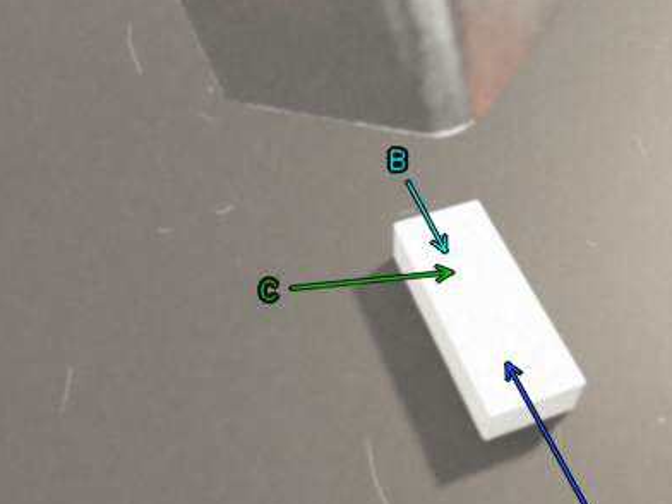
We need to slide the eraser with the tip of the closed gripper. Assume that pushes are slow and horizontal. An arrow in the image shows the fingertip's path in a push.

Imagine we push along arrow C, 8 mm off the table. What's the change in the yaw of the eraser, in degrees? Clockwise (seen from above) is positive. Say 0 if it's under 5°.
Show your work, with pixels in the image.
The push goes from (291, 288) to (451, 272).
In the image, it goes mostly right.
The center of mass is at (480, 312).
The push's line passes above the center of mass.
Pushing right, above the center of mass, turns it clockwise.
Answer: 23
